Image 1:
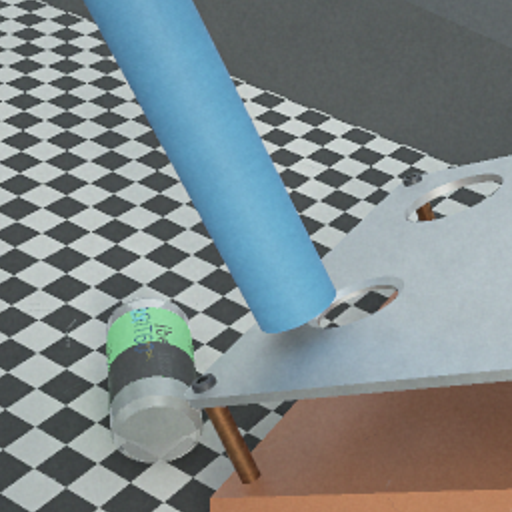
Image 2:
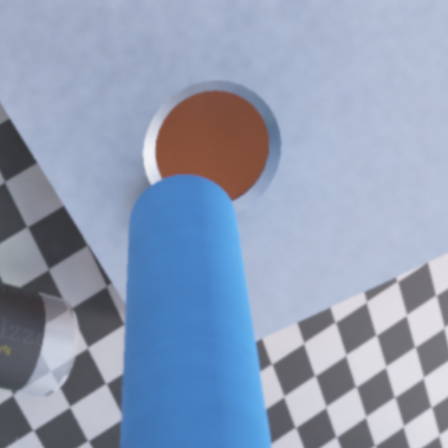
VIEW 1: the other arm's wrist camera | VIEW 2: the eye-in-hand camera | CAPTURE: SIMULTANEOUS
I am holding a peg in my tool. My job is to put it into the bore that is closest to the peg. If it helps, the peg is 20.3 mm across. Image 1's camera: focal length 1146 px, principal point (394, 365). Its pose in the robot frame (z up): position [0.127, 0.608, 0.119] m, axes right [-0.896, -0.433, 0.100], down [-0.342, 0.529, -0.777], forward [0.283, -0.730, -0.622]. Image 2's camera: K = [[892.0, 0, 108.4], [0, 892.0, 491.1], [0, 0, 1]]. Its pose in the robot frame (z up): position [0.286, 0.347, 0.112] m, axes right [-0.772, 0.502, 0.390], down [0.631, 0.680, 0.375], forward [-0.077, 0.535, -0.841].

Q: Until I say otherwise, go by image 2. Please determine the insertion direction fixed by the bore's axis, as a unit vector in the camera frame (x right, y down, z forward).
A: [0.04, -0.64, 0.77]
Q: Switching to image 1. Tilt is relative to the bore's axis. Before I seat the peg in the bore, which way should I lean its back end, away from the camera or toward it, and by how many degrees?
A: Away from the camera, by 1.6 degrees.
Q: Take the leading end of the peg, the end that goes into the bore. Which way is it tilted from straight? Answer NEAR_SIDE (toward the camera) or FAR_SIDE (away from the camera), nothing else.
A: FAR_SIDE
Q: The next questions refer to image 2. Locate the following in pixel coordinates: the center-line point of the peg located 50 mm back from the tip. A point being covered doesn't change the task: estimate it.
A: (191, 383)
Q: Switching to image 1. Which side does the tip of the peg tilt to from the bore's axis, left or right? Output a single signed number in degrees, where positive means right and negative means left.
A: 3.0
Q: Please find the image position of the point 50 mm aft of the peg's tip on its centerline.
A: (200, 119)
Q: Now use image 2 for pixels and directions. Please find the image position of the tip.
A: (182, 226)
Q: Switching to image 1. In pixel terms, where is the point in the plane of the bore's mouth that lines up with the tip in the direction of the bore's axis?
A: (304, 323)
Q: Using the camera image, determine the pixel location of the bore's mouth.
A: (355, 301)
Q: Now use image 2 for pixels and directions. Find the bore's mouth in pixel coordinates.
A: (212, 153)
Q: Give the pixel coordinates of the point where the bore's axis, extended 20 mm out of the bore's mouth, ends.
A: (217, 194)
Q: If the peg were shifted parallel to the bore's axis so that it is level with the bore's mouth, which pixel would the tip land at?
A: (182, 218)
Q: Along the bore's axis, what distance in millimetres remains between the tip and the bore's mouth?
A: 4.0 mm
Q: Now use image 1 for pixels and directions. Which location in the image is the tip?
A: (298, 309)
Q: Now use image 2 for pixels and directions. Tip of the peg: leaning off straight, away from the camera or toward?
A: Toward
